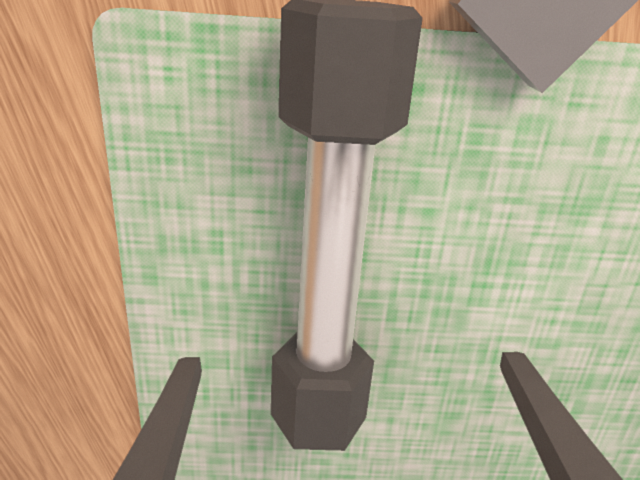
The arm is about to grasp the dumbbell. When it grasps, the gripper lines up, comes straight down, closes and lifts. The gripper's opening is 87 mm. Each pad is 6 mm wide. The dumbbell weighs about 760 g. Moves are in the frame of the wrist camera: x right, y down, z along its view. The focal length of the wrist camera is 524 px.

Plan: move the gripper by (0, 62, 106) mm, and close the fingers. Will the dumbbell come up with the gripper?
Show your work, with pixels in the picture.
Open fingertips: (250, 439) and (427, 435)
Their height above the table: 17 mm
Way in: clear.
Between the pads: nothing. They close 10 mm to the side of it.
Answer: No.
